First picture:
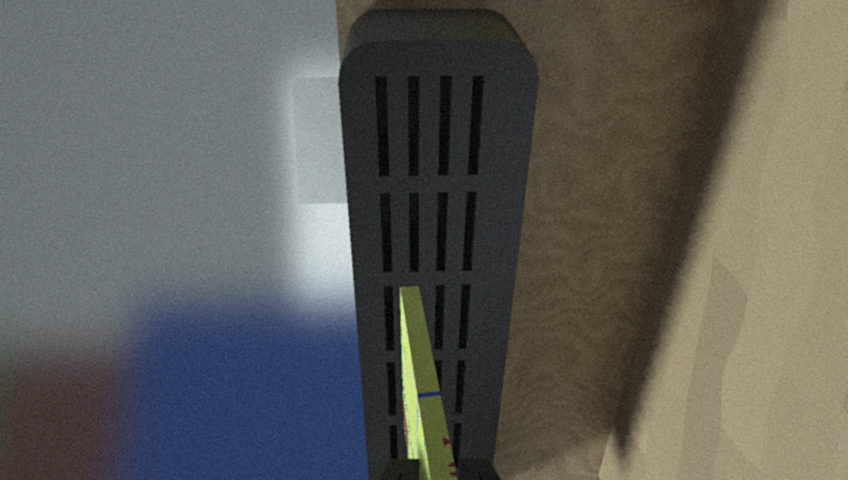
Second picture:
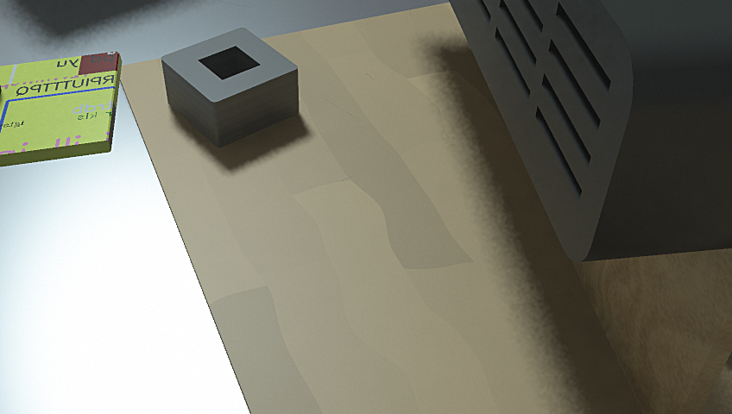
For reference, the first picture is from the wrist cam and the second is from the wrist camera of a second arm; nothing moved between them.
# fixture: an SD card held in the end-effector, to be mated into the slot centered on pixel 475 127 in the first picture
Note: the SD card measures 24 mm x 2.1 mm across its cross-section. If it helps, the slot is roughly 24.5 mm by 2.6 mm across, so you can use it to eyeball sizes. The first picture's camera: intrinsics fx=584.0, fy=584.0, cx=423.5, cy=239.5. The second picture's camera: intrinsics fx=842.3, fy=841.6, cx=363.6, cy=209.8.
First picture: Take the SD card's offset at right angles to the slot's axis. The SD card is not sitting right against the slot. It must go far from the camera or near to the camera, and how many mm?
Far from the camera, by 3 mm.
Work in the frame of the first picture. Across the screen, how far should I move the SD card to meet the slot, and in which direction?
17 mm to the right
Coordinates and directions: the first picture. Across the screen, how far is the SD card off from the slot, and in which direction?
17 mm to the left
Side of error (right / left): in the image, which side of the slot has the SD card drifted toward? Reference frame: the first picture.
Left
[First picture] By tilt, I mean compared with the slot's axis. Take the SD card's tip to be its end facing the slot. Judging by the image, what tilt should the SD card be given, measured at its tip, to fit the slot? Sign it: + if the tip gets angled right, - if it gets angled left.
4.8°
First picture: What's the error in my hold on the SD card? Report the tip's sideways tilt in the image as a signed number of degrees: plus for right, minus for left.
-4.8°
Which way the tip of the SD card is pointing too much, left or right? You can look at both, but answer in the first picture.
It points too much to the left.
